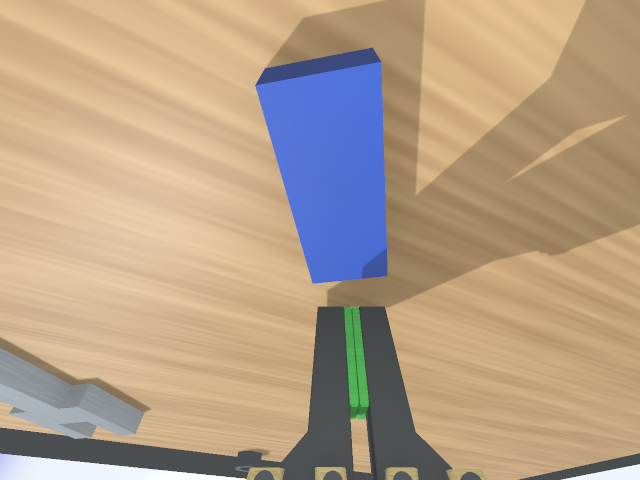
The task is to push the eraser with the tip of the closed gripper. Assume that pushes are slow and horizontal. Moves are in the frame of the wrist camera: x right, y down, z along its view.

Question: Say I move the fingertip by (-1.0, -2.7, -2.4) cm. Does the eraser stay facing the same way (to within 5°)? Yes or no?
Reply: No
